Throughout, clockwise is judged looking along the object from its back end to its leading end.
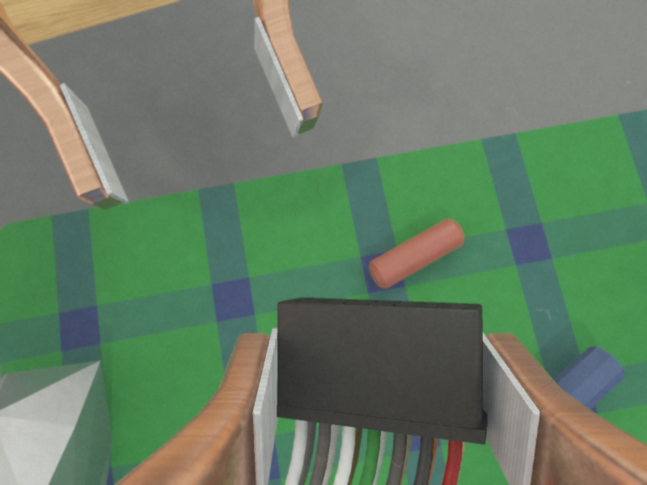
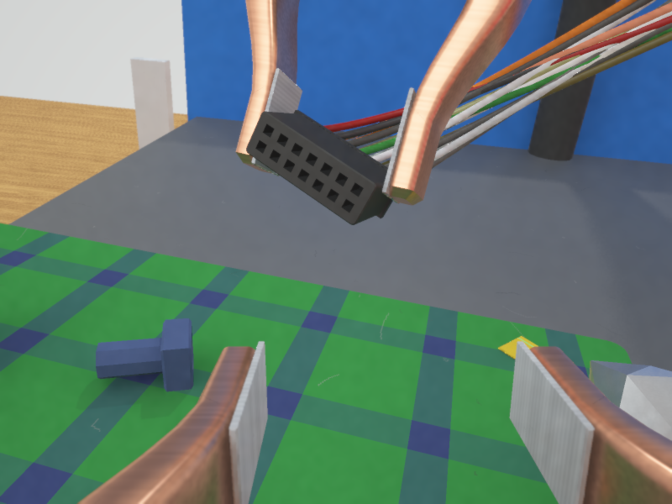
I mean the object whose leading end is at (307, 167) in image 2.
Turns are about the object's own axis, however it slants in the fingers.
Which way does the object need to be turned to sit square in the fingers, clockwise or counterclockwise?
clockwise
